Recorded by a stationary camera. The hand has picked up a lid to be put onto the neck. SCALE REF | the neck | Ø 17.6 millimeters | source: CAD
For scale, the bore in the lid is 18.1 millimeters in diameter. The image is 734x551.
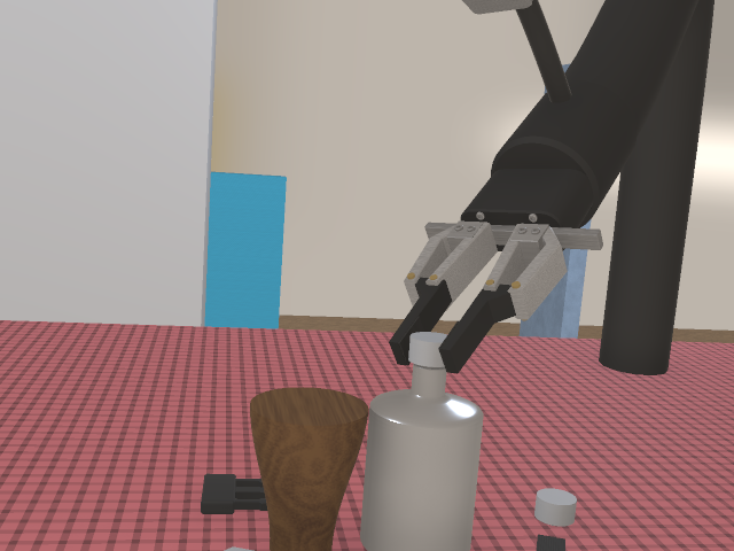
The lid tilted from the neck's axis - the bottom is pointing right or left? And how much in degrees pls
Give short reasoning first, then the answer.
Bottom at (430, 361)
10 mm back along its center line: (432, 342)
If it were straight, that would be at (432, 342)
The difference has a component of 0.1 px left
At about 1.95 px/mm, that's 0.1 / 1.95 = 0.1 mm
Its back end leans asin(0.1 / 10) = 1° that way, so its bottom points right
Answer: 1° right

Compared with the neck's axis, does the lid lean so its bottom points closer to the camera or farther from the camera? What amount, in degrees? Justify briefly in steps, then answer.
If it were straight, the lid would be seen about 75° from end-on
It's seen about 75° from end-on
Its back end leans 75 - 75 = 0°
Answer: 0°

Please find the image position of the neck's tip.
(430, 364)

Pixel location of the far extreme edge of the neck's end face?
(430, 360)

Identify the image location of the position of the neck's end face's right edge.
(447, 366)

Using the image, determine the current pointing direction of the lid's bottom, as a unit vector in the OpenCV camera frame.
[-0.06, 0.98, 0.16]

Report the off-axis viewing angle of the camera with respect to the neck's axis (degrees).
75

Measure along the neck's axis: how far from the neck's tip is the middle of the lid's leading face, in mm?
1.7 mm

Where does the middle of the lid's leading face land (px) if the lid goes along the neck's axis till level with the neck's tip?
(430, 364)
